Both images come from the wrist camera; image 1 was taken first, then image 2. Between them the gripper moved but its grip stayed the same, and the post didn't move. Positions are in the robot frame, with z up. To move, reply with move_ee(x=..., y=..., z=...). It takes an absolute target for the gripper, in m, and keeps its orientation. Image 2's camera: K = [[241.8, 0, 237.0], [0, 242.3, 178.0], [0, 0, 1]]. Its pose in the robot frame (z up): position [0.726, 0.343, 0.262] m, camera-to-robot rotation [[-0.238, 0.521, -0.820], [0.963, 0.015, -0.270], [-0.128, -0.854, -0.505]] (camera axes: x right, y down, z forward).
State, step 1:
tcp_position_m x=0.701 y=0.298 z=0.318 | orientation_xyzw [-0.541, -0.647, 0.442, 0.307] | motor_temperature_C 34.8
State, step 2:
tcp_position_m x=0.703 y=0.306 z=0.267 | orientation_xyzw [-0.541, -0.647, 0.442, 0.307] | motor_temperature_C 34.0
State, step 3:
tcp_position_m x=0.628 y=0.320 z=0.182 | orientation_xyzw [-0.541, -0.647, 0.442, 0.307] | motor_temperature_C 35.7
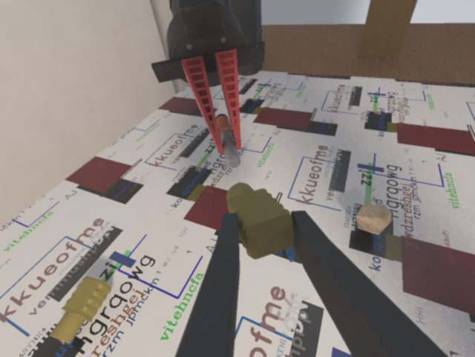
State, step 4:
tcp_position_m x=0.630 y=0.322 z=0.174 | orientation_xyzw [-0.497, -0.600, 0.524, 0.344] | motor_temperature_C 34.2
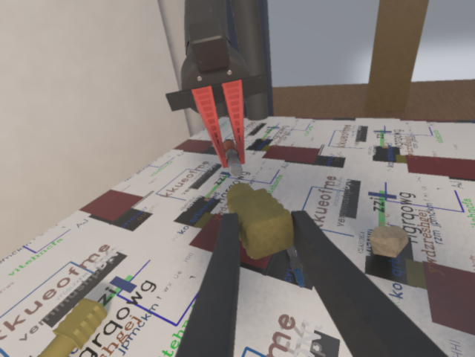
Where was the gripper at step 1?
x=0.701 y=0.298 z=0.318
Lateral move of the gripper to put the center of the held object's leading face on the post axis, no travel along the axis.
move_ee(x=0.628, y=0.322, z=0.182)
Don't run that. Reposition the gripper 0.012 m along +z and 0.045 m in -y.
move_ee(x=0.630, y=0.277, z=0.186)
